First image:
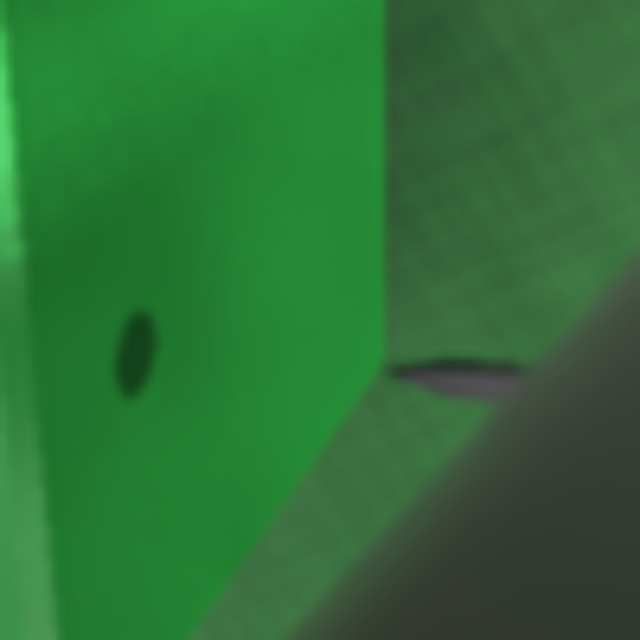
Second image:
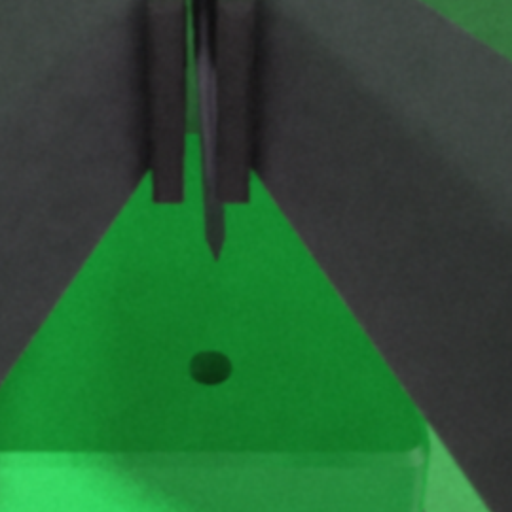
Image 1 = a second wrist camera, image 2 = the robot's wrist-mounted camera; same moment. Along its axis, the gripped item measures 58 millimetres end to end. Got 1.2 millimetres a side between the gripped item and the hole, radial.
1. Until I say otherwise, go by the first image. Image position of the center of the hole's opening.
[136, 354]
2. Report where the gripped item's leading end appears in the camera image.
[386, 370]
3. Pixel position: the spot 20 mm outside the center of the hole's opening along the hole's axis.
[552, 406]
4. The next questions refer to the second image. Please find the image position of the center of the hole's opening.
[210, 367]
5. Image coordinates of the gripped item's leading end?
[216, 260]
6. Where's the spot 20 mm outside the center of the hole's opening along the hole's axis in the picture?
[210, 205]
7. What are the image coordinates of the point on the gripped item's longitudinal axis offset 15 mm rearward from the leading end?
[210, 137]
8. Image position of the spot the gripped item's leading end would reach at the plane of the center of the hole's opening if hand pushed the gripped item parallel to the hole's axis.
[215, 346]
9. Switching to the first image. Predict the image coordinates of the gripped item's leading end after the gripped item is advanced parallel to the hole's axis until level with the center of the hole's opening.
[159, 342]
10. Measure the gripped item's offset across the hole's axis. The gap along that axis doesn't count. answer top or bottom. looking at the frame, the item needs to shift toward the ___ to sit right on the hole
bottom
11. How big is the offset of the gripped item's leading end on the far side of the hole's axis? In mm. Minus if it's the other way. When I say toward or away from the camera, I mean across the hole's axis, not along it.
2.6
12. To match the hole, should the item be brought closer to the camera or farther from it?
Closer
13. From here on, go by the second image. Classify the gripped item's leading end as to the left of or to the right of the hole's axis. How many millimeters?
0.6 mm right
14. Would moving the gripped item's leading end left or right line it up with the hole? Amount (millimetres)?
0.6 mm left
